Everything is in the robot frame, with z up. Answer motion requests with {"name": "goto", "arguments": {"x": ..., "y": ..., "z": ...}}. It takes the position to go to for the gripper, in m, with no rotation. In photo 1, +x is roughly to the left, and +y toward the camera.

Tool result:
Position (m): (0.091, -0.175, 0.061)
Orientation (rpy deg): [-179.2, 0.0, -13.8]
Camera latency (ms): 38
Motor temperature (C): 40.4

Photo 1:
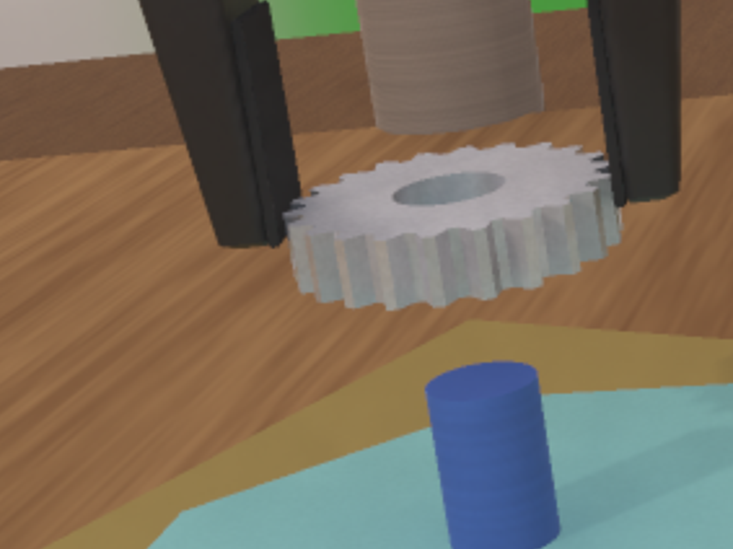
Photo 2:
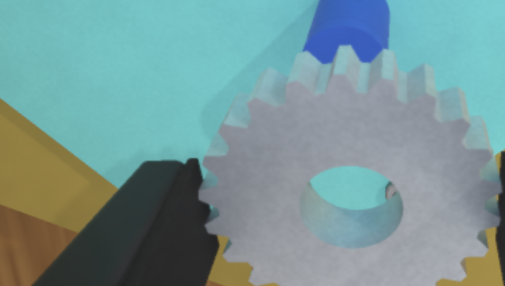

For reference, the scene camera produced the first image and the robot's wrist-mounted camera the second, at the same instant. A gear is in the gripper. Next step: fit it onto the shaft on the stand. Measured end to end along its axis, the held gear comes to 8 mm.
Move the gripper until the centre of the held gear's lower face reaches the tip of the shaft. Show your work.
Now at (0.091, -0.175, 0.061)
Move by (0.001, 0.010, -0.012)
x: 0.091 + 0.001 = 0.092
y: -0.175 + 0.010 = -0.165
z: 0.061 - 0.012 = 0.049
=> {"name": "goto", "arguments": {"x": 0.092, "y": -0.165, "z": 0.049}}
